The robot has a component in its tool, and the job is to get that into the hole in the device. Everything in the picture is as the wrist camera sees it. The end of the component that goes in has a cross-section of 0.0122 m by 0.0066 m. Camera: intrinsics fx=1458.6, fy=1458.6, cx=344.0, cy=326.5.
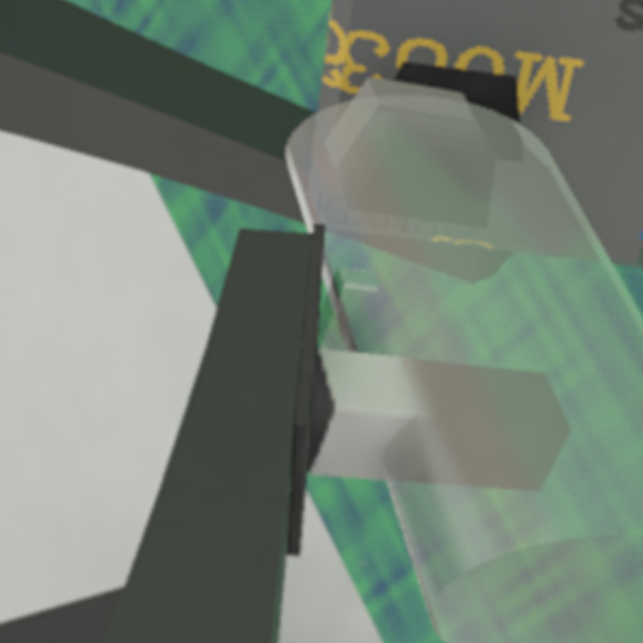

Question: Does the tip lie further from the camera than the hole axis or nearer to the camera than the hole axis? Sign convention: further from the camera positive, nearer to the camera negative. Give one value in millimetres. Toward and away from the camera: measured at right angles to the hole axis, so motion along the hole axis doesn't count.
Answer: -0.5
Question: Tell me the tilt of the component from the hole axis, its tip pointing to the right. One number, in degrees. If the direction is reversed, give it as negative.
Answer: -13
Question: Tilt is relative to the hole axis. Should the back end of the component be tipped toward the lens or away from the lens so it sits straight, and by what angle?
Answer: Toward the lens, 6°
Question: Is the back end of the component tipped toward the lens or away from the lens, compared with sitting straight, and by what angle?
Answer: Away from the lens, 6°
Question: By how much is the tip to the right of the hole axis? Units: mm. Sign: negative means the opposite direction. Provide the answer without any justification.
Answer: -4.3
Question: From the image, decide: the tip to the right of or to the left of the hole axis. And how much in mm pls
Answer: 4.3 mm left
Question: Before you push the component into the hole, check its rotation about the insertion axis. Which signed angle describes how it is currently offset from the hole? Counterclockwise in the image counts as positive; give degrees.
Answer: -10°
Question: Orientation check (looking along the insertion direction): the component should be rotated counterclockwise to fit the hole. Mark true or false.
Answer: True
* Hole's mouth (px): (451, 111)
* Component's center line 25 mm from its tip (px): (482, 297)
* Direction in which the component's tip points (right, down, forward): [-0.20, -0.63, 0.75]
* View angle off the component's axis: 34°
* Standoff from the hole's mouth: 1.6 mm
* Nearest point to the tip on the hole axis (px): (452, 120)
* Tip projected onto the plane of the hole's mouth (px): (402, 108)
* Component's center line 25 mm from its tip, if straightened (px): (402, 276)
